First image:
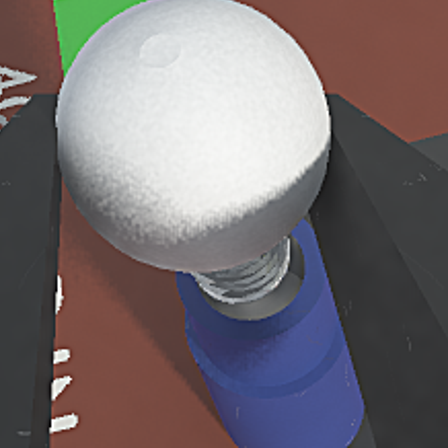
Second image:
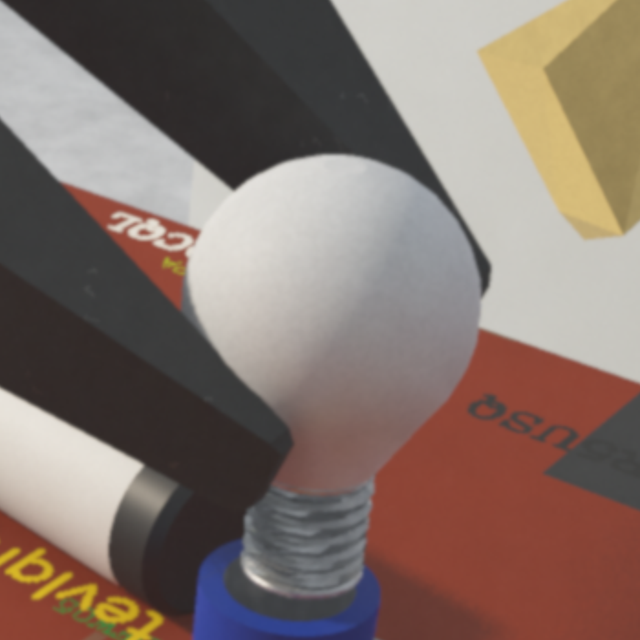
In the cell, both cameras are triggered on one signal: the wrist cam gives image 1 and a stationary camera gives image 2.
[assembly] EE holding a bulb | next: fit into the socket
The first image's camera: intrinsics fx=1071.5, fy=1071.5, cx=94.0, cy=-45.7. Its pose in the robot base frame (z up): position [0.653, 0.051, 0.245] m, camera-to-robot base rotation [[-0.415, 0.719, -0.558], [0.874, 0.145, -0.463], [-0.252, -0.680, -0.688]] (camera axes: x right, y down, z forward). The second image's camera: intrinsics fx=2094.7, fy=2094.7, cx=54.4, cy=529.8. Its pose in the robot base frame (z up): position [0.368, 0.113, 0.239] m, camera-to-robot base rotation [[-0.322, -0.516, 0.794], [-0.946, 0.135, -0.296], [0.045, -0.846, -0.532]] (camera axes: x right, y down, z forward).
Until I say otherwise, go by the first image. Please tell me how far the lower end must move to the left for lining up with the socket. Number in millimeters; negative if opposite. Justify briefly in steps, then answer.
Lower end at [239, 256], socket at [249, 267]
Gap along the axis ≈ 2.3 mm
Pushed straight in, it lands at [242, 263]
Its miss has a component of 6.0 px to the left
Scale that way ≈ 6.06 px/mm
Offset = 6.0 / 6.06 = 1.0 mm
Final answer: -1.0
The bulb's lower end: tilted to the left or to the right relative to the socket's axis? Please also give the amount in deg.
right, 1 degree
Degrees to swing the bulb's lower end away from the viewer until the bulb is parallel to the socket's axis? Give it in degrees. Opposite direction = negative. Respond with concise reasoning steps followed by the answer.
If it were straight, the bulb would be seen about 29° from end-on
It's seen about 27° from end-on
Its tail end leans 29 - 27 = 2° toward the viewer, so its lower end points away from the viewer
Final answer: -2
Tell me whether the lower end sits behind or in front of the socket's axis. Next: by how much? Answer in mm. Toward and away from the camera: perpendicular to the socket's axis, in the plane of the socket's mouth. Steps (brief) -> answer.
The first image: lower end at [239, 256], socket at [249, 267]
The second image: lower end at [301, 569], socket at [289, 583]
Let g be the gap along the axis, d the offset away from the first image's camera, and s the offset to the right in the first image
s ≈ -1.0 mm
In the first image it looks 2.0 mm out along the axis: 0.48 g + 0.88 d = 2.0
In the second image it looks 2.2 mm out along the axis: 0.84 g - 0.24 d - 0.49 s = 2.2
Solving: g = 2.3 mm, d = 1.0 mm
Final answer: behind, 1.0 mm
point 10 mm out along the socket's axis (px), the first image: [239, 236]
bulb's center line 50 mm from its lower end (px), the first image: [173, 85]
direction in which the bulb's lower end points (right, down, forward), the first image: [0.27, 0.65, 0.71]
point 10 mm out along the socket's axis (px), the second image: [297, 521]
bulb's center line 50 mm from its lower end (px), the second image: [338, 224]
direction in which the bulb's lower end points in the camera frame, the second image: [-0.03, 0.87, 0.50]
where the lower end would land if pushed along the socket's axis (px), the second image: [299, 583]
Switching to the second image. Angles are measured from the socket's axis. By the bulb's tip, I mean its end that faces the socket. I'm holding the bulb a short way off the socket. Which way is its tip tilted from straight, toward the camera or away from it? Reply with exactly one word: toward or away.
toward
